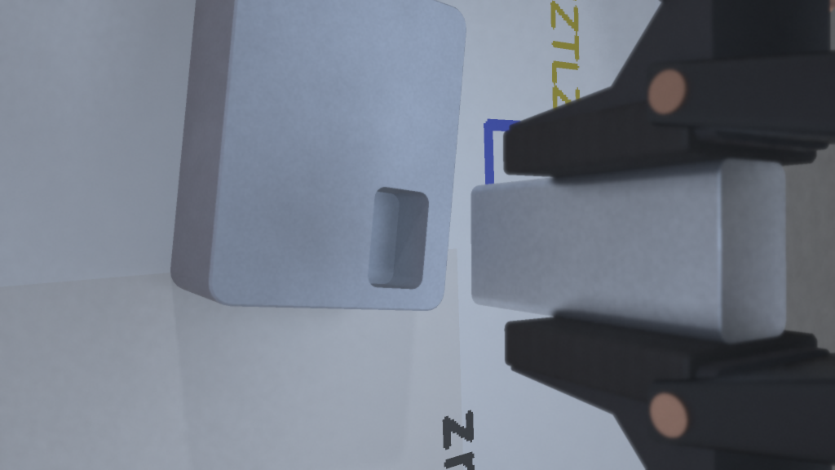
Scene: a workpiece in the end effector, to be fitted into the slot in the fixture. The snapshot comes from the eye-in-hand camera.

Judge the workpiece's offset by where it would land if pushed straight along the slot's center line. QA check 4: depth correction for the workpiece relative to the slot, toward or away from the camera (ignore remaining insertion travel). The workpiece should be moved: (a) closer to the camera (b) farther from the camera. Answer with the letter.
b
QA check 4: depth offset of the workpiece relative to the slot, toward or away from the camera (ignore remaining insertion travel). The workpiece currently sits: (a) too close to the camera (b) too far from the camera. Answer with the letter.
a
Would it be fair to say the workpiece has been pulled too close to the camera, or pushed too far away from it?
pulled
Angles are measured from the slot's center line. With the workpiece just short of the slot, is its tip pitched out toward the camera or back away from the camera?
Back away from the camera
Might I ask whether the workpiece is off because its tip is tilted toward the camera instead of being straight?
No
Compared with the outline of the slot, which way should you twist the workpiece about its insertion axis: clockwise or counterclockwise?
Twist it clockwise.
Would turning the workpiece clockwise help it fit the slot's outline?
Yes.
